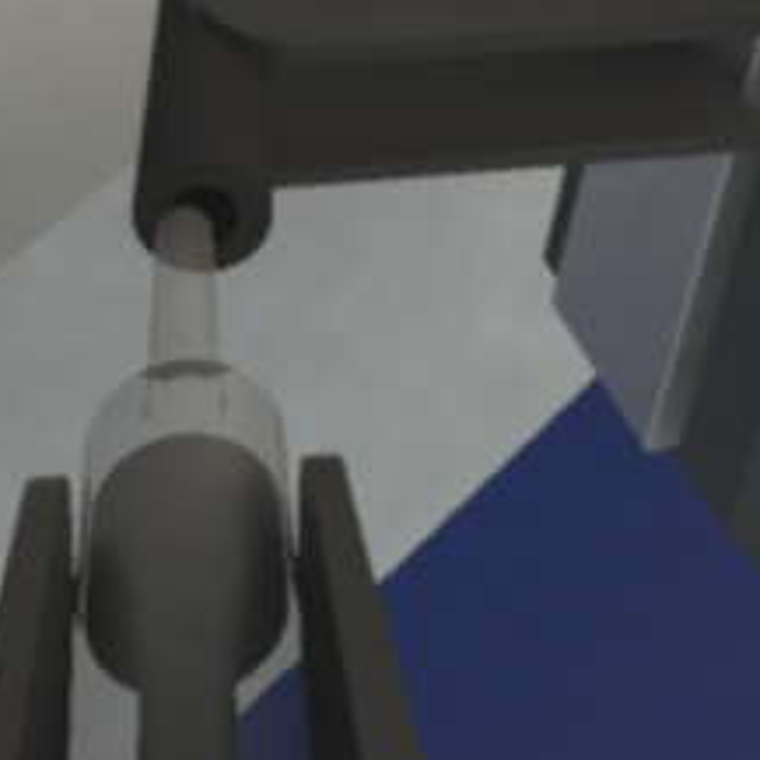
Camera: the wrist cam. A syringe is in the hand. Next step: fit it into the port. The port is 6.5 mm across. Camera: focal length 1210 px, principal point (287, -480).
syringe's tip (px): (183, 231)
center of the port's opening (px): (202, 216)
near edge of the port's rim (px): (204, 185)
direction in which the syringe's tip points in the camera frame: [-0.09, -0.14, 0.99]
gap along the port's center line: 1.5 mm
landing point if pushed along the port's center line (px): (184, 217)
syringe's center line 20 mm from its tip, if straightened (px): (166, 453)
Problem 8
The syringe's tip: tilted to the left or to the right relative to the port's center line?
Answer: left
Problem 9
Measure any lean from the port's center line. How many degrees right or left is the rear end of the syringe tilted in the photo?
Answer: 4° right.
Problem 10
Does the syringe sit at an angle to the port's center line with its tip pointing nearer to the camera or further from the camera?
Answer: further
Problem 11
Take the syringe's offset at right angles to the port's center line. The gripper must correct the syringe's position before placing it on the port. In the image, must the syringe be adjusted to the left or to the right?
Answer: To the right
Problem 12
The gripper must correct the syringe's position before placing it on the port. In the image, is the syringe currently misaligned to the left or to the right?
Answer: To the left
